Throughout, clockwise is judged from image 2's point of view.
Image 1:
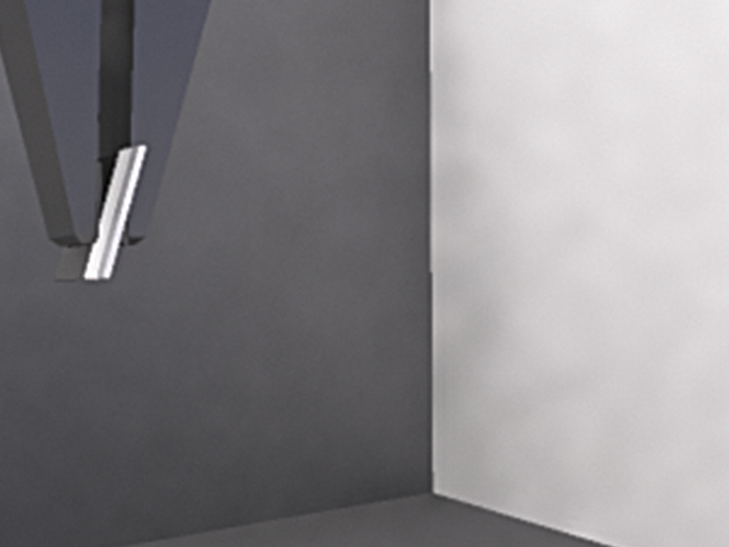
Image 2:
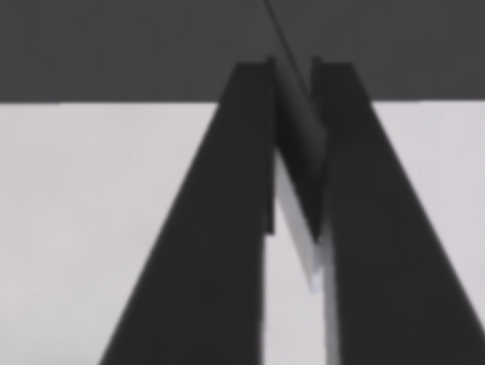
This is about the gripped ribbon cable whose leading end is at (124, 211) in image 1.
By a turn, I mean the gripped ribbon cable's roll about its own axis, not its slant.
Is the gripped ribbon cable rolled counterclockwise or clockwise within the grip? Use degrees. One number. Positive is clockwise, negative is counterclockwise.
-15.8
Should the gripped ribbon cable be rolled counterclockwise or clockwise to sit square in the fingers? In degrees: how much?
Clockwise, 15.8°
